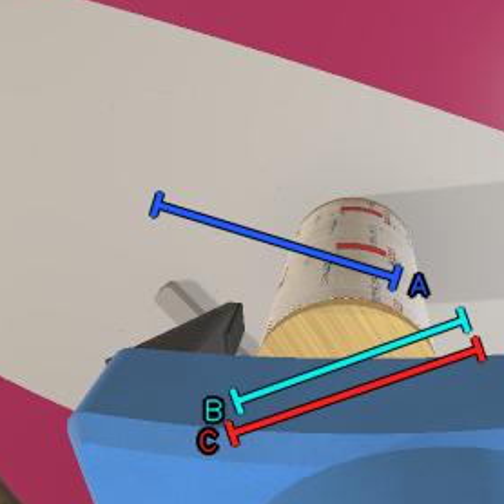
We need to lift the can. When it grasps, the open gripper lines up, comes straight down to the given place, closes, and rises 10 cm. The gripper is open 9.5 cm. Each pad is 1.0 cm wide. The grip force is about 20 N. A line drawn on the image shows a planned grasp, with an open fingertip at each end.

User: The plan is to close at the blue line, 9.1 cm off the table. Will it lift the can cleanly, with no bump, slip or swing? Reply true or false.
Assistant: false
